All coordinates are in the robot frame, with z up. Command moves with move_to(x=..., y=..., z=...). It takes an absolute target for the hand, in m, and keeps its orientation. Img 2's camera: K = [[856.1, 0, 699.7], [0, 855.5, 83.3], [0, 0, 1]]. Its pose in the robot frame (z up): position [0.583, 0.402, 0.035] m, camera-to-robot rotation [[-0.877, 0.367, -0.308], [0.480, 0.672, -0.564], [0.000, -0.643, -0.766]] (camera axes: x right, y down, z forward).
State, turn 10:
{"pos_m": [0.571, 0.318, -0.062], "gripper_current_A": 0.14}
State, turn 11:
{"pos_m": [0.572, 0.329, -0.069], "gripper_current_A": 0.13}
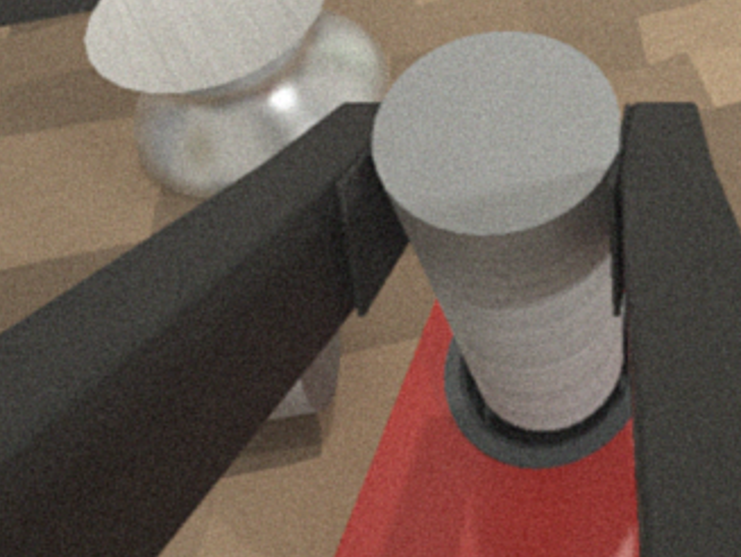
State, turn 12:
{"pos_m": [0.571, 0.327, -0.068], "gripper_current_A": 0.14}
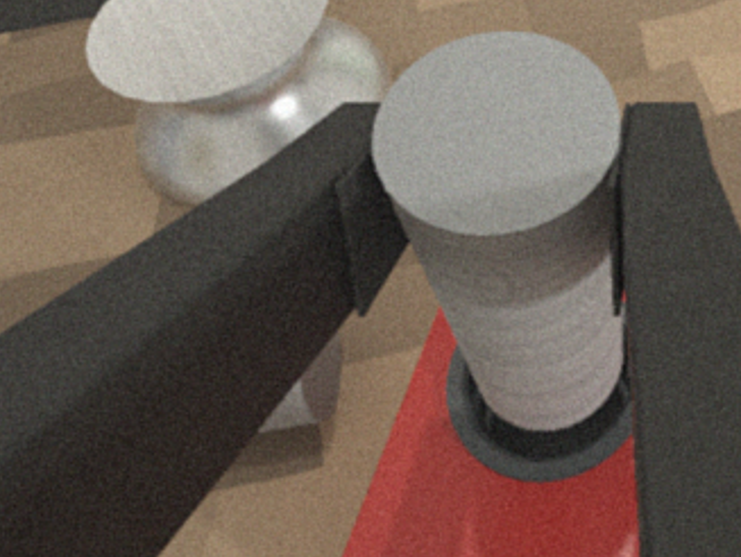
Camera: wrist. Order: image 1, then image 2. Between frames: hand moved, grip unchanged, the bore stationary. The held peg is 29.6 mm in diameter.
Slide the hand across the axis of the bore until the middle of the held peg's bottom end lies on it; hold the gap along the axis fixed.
move_to(x=0.572, y=0.329, z=-0.068)
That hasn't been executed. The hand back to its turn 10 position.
move_to(x=0.571, y=0.318, z=-0.062)
